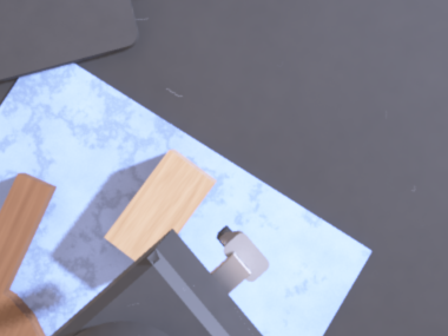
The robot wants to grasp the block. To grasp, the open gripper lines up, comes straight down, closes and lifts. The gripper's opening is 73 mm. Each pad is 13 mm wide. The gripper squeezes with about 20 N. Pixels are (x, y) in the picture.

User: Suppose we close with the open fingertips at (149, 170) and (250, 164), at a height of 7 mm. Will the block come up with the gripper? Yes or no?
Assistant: No
